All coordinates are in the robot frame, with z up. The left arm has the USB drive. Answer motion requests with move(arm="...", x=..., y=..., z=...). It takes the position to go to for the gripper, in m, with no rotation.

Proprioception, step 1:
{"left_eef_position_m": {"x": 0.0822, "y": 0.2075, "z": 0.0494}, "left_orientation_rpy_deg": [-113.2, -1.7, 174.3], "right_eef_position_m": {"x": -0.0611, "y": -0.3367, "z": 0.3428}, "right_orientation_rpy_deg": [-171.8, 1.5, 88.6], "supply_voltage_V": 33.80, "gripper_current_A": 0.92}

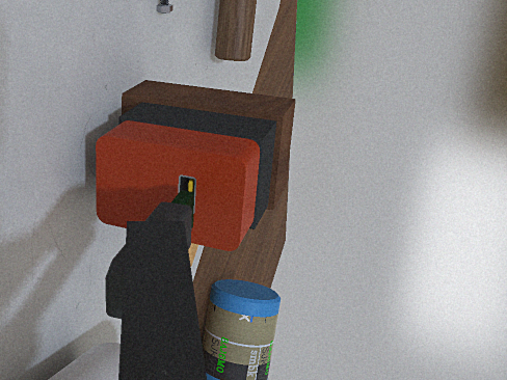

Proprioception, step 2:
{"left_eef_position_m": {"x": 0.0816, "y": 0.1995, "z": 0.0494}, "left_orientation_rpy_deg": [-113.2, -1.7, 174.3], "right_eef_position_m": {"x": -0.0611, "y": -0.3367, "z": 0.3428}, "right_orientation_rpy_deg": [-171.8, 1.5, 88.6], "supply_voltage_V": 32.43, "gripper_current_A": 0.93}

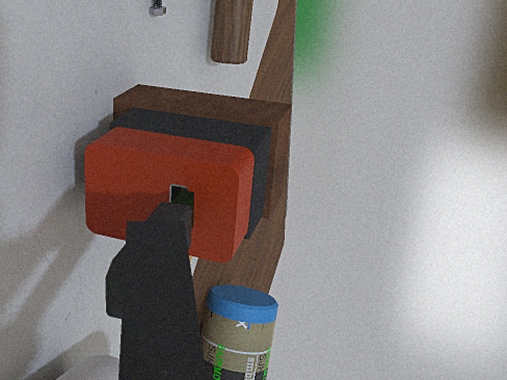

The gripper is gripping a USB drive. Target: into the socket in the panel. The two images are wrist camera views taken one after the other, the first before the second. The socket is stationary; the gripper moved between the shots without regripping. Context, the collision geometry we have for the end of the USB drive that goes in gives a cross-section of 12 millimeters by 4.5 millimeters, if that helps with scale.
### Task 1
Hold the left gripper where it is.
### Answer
move(arm="left", x=0.0816, y=0.1995, z=0.0494)
